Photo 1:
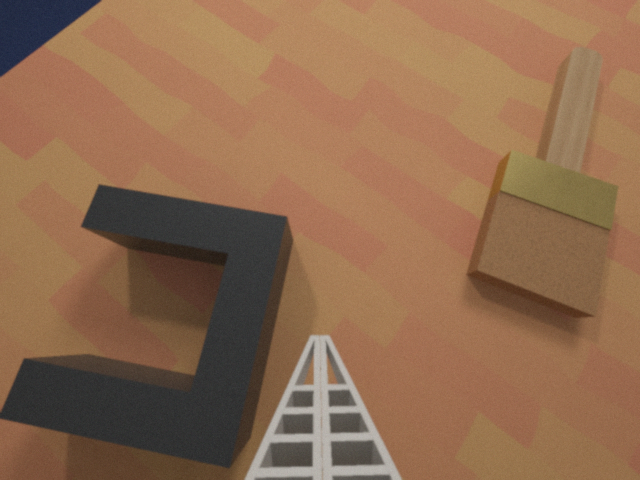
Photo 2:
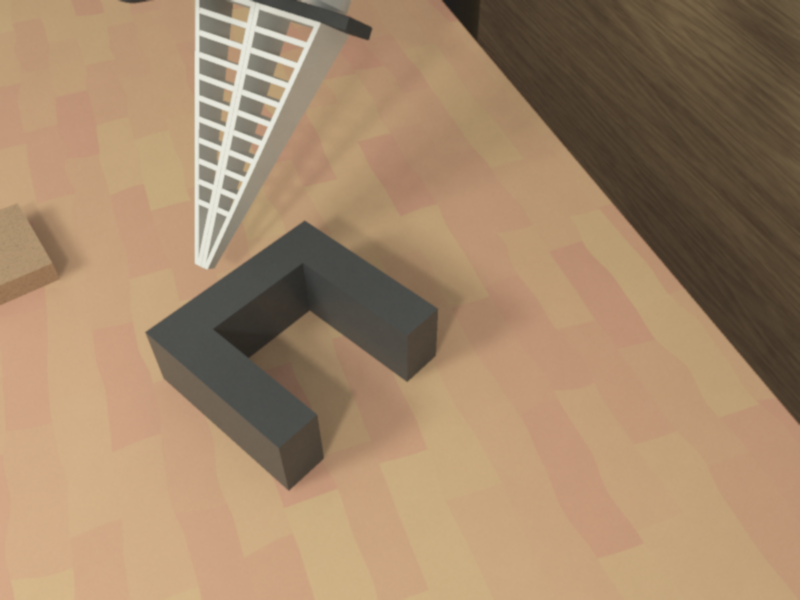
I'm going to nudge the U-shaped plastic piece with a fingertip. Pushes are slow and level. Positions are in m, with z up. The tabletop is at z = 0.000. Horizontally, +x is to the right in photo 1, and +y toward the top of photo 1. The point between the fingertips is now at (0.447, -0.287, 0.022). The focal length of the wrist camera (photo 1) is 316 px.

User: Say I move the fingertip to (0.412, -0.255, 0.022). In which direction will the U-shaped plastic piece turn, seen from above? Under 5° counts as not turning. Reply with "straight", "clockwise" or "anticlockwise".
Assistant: anticlockwise

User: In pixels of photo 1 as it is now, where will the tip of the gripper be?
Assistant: (240, 266)
